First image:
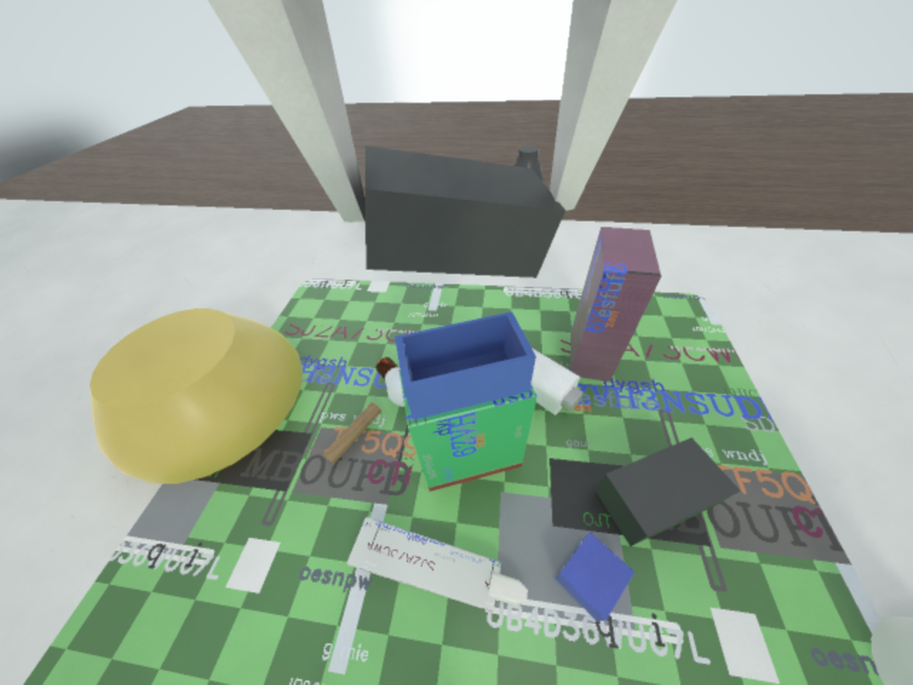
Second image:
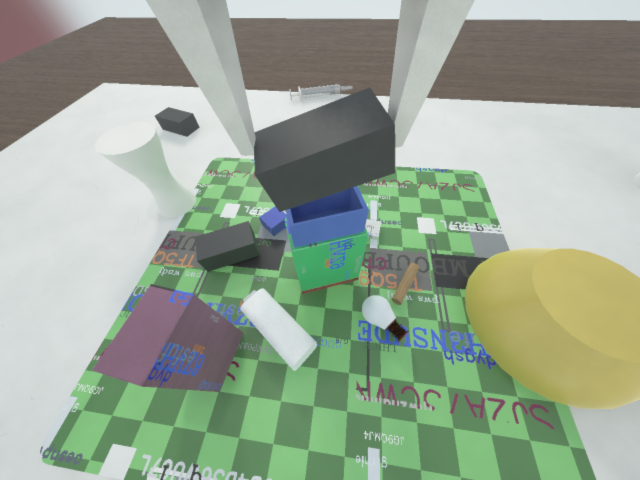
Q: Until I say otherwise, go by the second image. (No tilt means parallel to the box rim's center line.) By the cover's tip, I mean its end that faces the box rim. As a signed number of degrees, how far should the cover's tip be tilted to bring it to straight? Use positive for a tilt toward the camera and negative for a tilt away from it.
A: +2°
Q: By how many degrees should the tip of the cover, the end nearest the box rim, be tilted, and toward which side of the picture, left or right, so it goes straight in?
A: 14° to the left
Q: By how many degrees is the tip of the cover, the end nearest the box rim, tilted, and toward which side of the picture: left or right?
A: 14° to the right
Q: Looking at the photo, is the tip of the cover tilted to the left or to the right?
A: To the right.
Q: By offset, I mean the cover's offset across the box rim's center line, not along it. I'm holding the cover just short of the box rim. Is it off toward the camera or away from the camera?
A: It's off toward the camera.
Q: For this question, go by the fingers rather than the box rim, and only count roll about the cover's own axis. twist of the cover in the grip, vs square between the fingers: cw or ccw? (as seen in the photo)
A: ccw
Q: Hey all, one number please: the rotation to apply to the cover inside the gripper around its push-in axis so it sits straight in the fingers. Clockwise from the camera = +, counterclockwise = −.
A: 9°
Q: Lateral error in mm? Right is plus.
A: 3 mm
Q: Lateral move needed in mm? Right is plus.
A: -3 mm
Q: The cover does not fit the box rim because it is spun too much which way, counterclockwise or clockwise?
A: clockwise
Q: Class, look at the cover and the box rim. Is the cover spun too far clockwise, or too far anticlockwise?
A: clockwise
